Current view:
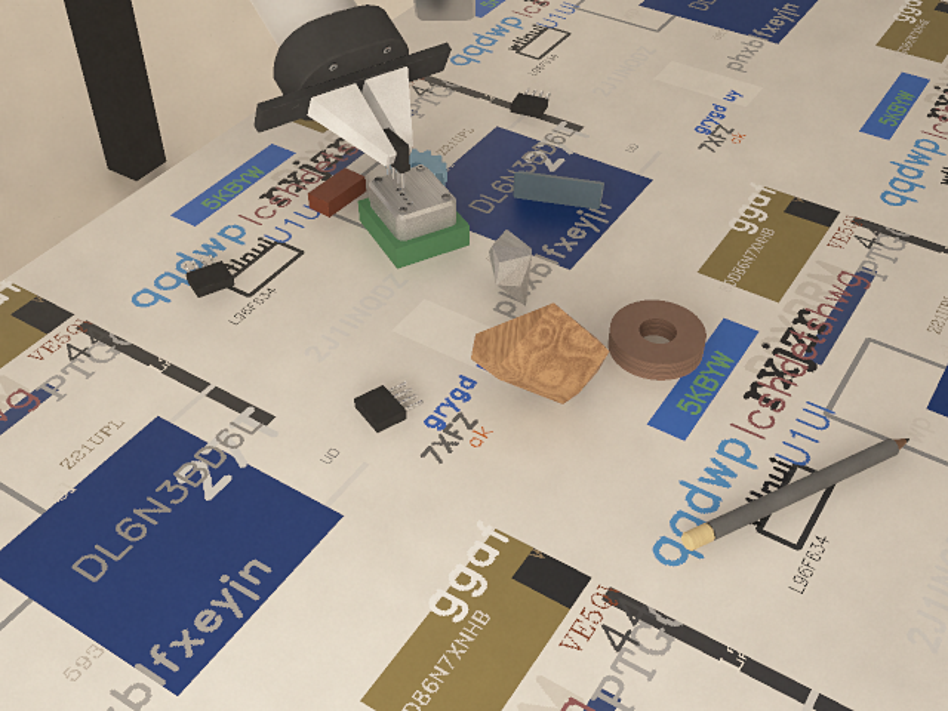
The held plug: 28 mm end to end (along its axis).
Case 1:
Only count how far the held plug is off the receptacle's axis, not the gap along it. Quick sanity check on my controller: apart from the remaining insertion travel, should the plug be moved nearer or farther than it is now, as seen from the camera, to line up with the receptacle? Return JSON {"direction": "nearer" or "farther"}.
{"direction": "nearer"}
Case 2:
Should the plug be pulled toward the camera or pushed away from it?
pulled
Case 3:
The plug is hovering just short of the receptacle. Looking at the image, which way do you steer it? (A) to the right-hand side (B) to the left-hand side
A
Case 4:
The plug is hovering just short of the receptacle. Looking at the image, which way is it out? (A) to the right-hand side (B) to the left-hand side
B
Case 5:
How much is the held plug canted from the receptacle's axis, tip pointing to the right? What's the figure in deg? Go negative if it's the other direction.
0
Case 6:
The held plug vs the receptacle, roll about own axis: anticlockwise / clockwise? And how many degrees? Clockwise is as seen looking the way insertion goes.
Anticlockwise, 6 degrees
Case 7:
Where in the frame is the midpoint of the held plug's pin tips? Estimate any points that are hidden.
(396, 180)
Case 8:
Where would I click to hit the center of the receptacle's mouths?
(404, 196)
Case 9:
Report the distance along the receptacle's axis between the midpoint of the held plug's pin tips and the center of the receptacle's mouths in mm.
4.8 mm
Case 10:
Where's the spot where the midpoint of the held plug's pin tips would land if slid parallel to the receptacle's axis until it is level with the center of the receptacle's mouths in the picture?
(396, 187)
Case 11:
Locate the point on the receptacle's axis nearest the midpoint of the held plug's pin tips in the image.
(403, 189)
